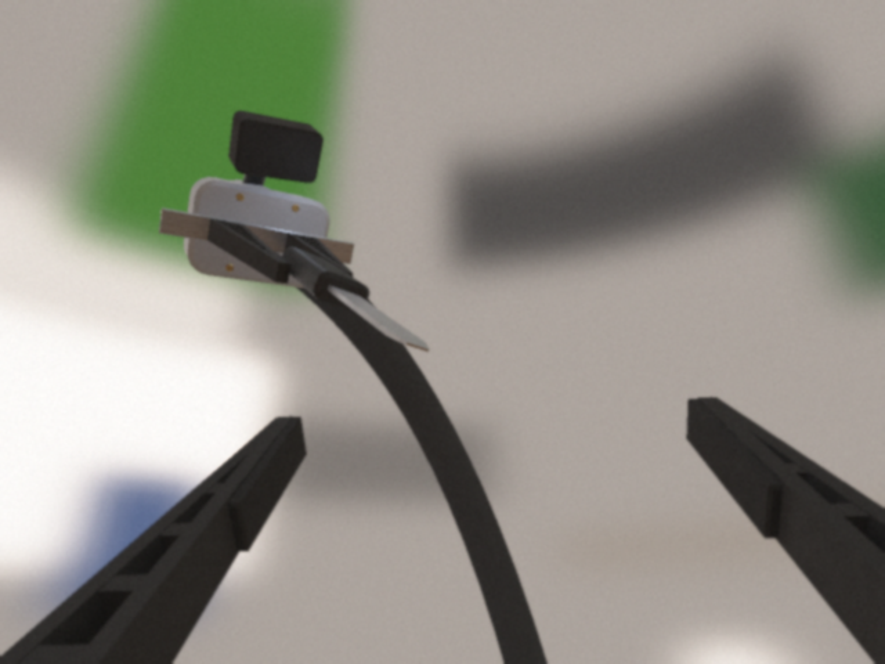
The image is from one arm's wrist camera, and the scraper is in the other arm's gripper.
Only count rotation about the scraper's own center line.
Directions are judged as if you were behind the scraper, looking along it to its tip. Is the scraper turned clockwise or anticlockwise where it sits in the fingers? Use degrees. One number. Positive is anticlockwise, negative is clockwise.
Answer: +12

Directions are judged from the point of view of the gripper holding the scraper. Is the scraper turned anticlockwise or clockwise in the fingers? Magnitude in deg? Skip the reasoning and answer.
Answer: Anticlockwise, 12 deg
